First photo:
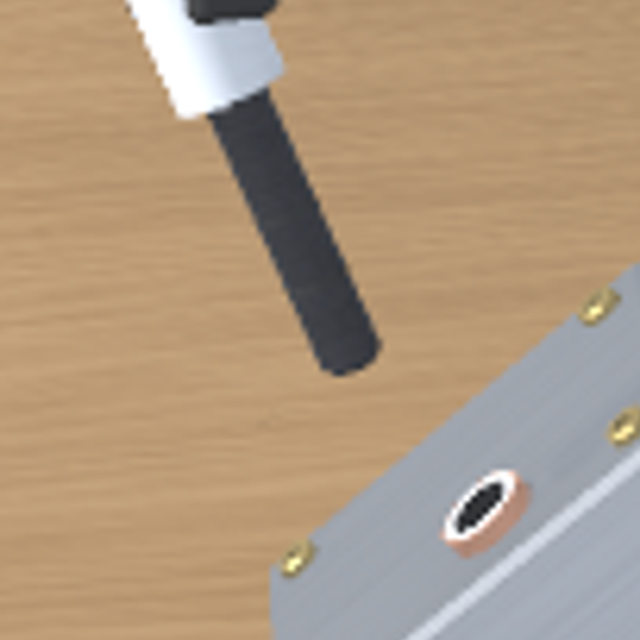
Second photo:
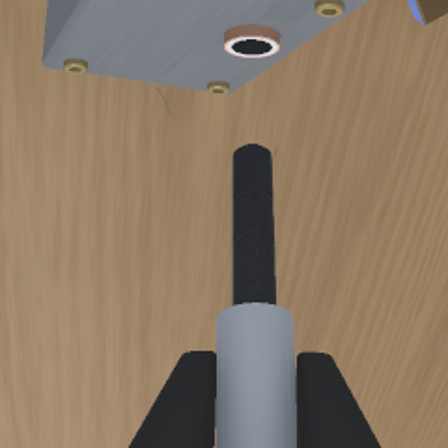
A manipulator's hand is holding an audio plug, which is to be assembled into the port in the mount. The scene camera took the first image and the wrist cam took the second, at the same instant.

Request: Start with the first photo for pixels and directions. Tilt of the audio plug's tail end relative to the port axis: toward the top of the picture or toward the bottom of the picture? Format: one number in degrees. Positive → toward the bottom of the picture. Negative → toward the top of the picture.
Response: -21
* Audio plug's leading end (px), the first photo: (355, 366)
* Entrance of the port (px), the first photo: (479, 506)
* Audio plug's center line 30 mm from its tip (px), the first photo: (232, 90)
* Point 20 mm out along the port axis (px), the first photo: (339, 372)
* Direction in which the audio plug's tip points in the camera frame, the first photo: [0.43, 0.89, 0.18]
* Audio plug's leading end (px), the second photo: (252, 152)
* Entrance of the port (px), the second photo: (251, 47)
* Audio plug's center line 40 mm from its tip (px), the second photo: (255, 385)
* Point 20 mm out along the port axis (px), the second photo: (250, 158)
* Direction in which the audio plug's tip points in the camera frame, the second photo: [-0.01, -0.91, 0.41]
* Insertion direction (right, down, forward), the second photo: [0.01, -1.00, 0.04]
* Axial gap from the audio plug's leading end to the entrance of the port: 19.3 mm
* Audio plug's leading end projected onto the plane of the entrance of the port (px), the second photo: (253, 43)
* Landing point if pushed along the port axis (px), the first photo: (490, 494)
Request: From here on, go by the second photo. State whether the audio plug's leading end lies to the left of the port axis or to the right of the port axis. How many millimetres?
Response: Right, 0.2 mm
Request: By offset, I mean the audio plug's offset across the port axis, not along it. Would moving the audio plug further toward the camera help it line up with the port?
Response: No
